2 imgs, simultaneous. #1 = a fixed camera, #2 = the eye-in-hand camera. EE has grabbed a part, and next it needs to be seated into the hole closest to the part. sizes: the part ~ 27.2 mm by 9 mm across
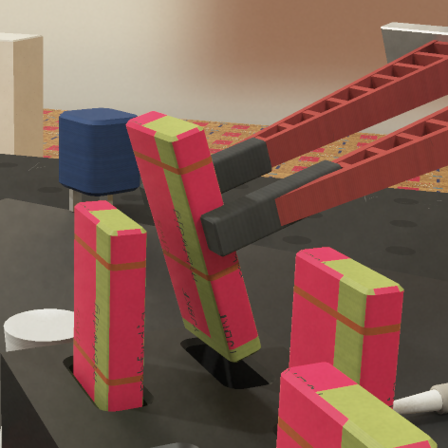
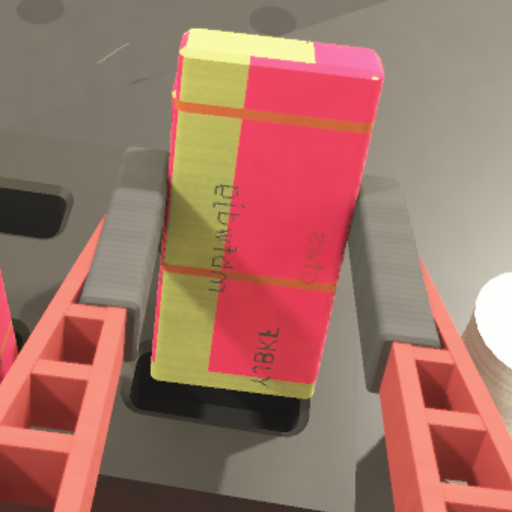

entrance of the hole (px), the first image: (226, 360)
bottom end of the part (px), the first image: (222, 339)
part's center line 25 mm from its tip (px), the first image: (198, 253)
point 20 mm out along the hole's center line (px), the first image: (229, 286)
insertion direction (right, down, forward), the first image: [-0.04, 0.97, 0.23]
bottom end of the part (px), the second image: (231, 374)
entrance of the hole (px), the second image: (216, 386)
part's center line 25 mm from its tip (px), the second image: (250, 255)
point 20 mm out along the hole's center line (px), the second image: (224, 326)
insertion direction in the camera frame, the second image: [-0.04, 0.67, 0.74]
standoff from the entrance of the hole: 4.9 mm
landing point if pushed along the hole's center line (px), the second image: (229, 387)
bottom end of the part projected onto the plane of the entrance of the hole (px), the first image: (221, 357)
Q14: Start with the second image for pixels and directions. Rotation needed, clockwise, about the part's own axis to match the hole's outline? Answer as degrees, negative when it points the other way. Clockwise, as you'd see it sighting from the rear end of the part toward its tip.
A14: 2.7
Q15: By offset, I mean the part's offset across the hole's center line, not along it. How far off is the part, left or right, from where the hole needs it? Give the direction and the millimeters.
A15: 2.3 mm right
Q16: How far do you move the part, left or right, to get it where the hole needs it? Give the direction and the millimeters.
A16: 2.3 mm left
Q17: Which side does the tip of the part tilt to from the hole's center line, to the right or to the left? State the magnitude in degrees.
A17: left, 0.5 degrees
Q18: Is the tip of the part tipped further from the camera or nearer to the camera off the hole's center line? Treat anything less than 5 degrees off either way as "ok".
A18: nearer
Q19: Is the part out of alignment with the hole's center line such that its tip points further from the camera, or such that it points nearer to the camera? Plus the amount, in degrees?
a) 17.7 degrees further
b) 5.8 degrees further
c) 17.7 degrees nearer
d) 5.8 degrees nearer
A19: c
